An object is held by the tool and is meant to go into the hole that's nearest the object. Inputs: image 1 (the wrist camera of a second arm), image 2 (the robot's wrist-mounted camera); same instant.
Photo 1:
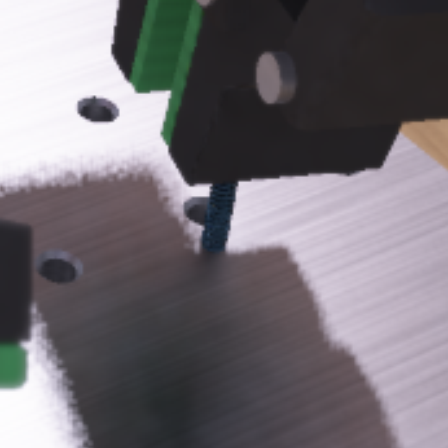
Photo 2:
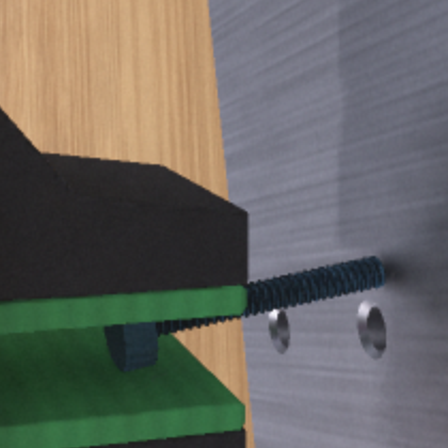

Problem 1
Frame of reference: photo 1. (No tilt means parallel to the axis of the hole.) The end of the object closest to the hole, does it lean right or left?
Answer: It leans right.
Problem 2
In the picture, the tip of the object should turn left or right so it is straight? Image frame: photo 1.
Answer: left
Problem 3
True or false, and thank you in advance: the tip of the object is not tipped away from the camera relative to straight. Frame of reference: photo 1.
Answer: True
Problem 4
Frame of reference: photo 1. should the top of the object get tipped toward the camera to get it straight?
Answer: yes
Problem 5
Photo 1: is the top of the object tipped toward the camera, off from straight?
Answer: no
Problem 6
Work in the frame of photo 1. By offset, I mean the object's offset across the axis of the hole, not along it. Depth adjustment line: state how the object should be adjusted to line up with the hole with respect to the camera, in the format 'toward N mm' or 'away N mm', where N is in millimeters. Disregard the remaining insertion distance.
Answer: away 6 mm
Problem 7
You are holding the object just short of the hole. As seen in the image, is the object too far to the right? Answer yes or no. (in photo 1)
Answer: Yes
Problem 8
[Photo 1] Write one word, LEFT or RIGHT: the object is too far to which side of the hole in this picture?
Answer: RIGHT
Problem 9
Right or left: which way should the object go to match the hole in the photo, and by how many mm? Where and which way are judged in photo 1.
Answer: Left, 2 mm
